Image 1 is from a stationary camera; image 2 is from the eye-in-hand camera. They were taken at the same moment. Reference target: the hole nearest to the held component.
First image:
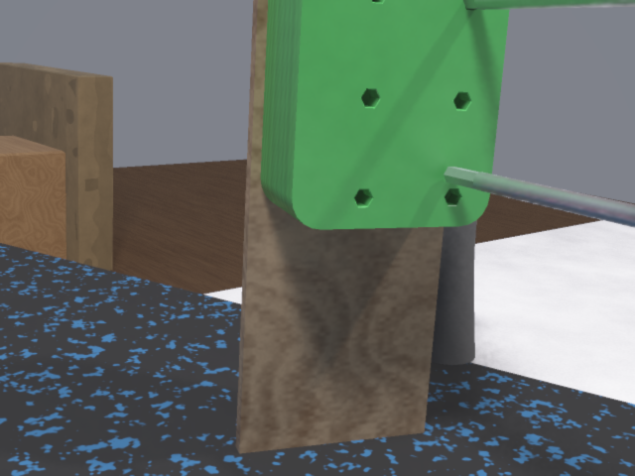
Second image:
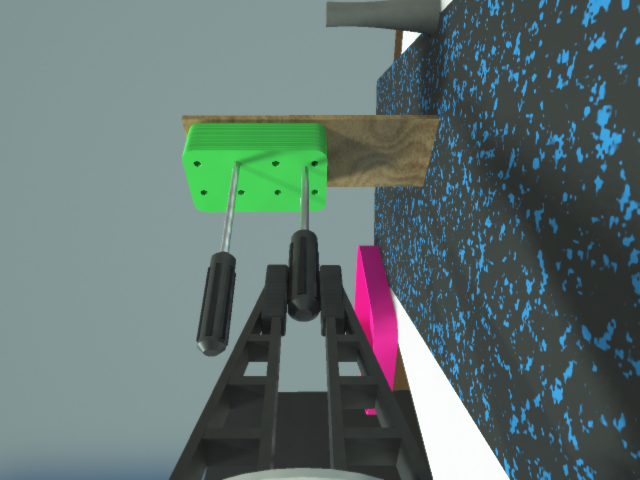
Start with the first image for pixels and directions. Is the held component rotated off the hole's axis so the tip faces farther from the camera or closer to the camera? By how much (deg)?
closer, 15.3°

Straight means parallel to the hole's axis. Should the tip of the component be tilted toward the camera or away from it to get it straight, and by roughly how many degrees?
Away from the camera, 15.3°

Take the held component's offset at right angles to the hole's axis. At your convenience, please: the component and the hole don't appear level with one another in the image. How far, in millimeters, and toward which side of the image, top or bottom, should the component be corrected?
Toward the bottom, 5 mm

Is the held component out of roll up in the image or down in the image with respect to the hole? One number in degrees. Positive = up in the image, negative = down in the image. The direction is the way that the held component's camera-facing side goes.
1.1

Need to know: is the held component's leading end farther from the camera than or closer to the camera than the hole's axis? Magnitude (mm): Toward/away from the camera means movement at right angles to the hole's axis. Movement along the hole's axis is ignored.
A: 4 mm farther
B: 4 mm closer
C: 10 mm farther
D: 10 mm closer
B

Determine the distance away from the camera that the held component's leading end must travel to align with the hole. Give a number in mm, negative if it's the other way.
4

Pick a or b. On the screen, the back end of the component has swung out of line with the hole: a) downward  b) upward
b
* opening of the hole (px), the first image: (453, 197)
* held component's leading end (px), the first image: (449, 174)
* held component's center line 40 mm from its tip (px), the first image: (587, 205)
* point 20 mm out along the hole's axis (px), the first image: (496, 214)
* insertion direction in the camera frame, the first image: [-0.33, -0.23, 0.92]
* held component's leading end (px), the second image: (305, 168)
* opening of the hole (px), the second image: (315, 163)
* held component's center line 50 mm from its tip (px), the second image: (304, 210)
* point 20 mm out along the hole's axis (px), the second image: (315, 186)
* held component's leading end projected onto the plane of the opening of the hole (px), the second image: (305, 166)
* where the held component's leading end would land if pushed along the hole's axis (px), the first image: (446, 173)

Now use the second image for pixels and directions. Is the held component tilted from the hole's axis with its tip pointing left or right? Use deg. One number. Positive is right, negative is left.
0.0
